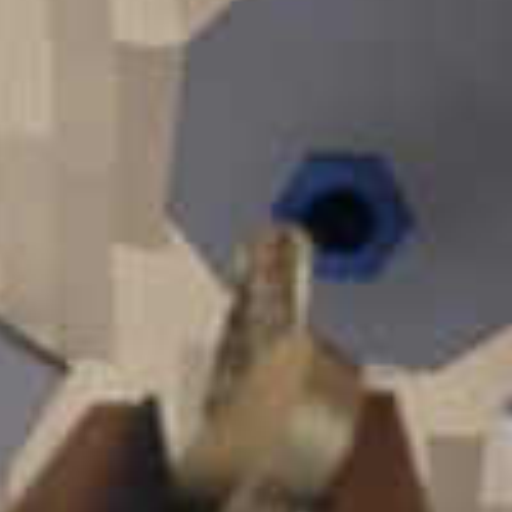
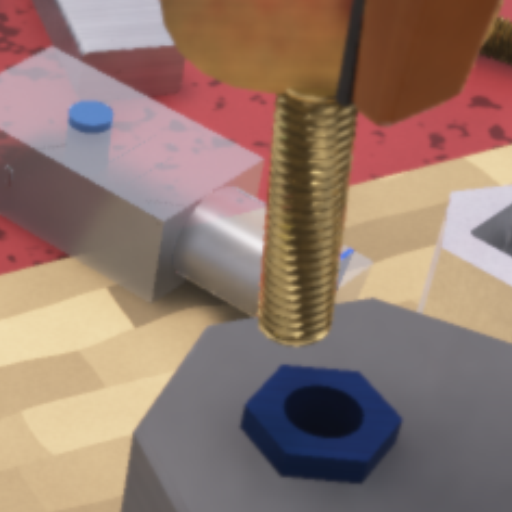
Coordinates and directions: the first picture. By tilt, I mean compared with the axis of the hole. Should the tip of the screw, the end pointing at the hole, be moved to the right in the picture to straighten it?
Yes
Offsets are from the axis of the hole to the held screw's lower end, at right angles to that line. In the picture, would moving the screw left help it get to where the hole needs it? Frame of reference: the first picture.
No
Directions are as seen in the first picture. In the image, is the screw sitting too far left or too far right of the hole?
Left
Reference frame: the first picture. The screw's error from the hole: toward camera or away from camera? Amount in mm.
Away from camera, 2.8 mm.
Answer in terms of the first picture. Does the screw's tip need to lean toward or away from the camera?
It needs to lean away from the camera.
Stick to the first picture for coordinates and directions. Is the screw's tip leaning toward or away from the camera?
It's leaning toward the camera.
